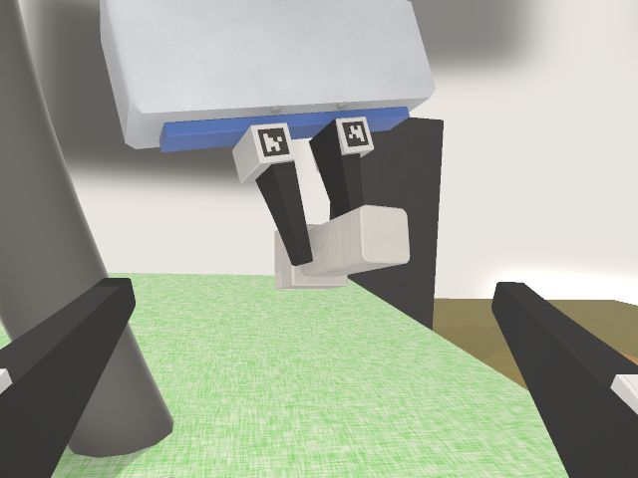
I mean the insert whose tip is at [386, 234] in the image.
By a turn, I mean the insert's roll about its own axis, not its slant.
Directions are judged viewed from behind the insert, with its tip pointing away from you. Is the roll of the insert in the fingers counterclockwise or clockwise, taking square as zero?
Counterclockwise

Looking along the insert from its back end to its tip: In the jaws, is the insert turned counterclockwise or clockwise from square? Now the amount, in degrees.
15 degrees counterclockwise

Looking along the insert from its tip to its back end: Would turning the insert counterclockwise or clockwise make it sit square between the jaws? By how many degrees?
15 degrees counterclockwise
